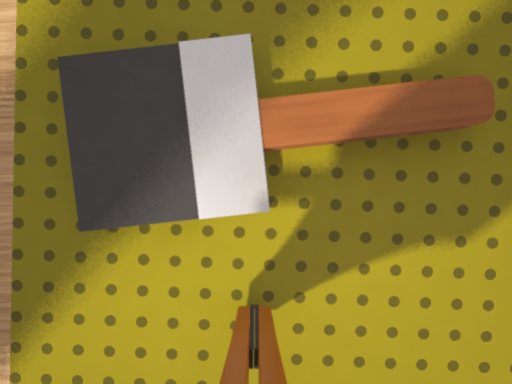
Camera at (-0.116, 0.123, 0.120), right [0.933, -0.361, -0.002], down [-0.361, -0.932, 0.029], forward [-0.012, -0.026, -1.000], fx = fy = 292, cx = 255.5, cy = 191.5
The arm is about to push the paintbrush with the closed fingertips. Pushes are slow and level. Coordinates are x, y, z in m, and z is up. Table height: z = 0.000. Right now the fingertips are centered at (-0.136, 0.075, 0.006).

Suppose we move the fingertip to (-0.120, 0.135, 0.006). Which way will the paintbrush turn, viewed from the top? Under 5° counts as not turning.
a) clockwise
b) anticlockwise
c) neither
c

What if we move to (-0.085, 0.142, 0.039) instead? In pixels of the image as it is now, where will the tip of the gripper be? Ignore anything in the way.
(336, 78)

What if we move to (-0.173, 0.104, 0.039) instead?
(93, 320)
